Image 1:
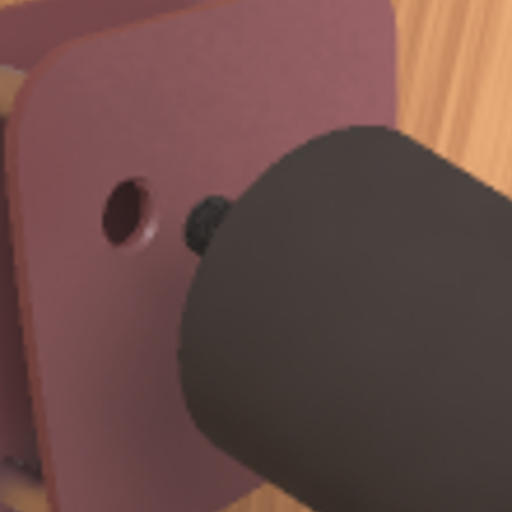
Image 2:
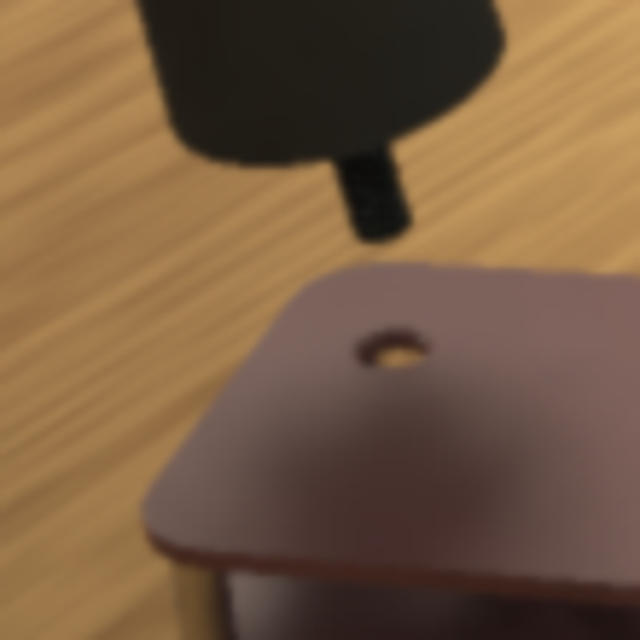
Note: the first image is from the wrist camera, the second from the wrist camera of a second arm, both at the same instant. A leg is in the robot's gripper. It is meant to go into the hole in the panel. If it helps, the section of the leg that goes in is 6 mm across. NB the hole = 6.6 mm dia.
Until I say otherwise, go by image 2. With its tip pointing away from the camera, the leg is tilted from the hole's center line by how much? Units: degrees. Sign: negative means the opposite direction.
5
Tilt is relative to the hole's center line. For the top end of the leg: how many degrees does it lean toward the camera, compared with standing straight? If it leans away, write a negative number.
+5°
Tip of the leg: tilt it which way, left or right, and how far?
10° to the left
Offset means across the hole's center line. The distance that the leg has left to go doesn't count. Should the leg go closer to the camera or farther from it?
Closer
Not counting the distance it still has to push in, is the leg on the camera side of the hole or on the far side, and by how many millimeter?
On the far side, 2.1 mm.
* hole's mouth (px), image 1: (131, 215)
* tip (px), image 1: (207, 222)
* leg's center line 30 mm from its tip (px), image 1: (423, 362)
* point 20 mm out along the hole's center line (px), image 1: (273, 262)
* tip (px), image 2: (383, 229)
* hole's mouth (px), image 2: (392, 348)
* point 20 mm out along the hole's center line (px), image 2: (373, 158)
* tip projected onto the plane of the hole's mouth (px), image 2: (394, 337)
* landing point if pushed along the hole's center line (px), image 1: (127, 197)
